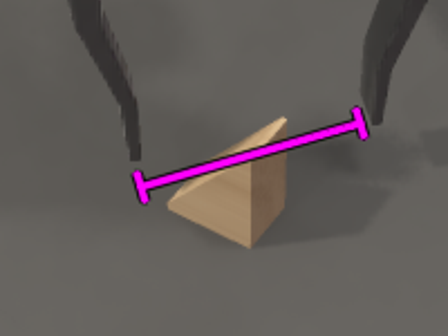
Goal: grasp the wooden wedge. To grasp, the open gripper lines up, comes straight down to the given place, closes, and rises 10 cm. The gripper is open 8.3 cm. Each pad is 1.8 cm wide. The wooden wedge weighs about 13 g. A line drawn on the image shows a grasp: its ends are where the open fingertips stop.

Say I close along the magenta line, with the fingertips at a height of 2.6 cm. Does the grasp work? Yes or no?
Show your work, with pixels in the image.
Open fingertips: [140, 187] and [360, 123]
Way in: clear.
The fingers overlap it by 1.9 cm from their tips.
Width at the pads: 2.9 cm
Once gripped, the pads press on it about 15° from head-on.
Weight: about 13 g
Center of mass: [238, 183], 0.7 cm horizontally from the middle of where it's gripped
The pads can hold that.
Answer: Yes
